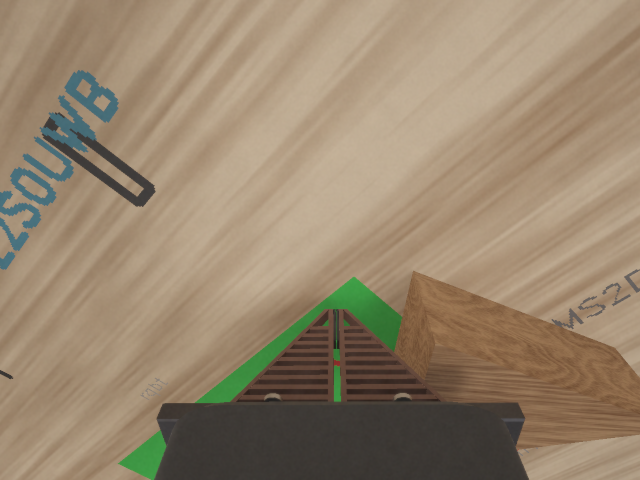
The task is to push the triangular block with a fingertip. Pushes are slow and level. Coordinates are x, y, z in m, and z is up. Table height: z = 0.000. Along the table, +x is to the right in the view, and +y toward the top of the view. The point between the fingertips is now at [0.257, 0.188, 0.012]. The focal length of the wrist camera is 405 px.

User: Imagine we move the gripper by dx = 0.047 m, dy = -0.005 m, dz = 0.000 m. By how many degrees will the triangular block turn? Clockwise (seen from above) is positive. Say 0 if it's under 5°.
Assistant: 30
